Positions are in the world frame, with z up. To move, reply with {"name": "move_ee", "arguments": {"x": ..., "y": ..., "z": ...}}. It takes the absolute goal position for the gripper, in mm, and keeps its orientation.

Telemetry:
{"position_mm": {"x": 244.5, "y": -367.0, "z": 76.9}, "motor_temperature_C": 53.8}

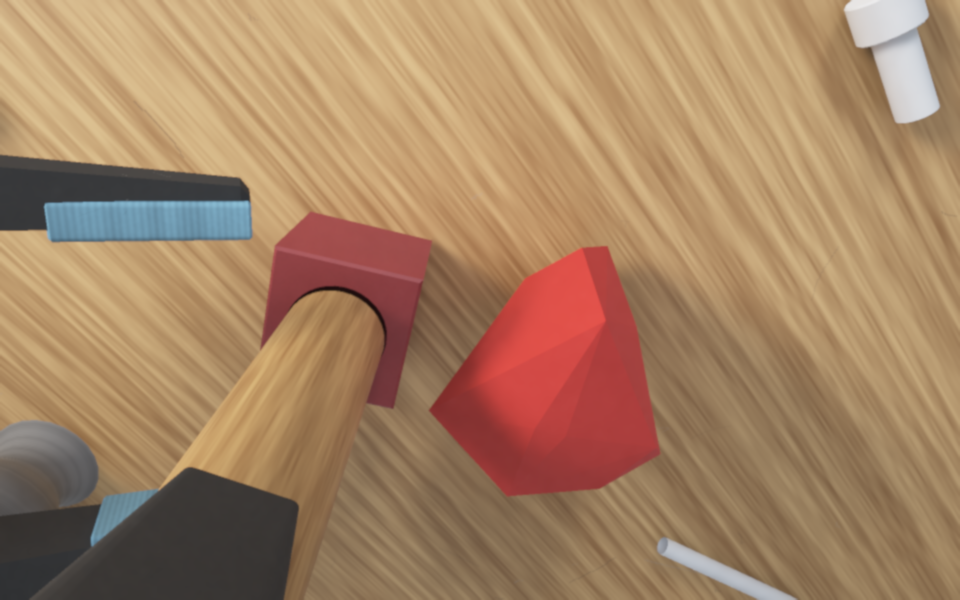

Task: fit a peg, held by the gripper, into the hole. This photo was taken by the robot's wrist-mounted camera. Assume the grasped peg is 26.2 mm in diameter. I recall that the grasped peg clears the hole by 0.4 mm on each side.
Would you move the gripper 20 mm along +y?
{"name": "move_ee", "arguments": {"x": 244.5, "y": -347.0, "z": 76.9}}
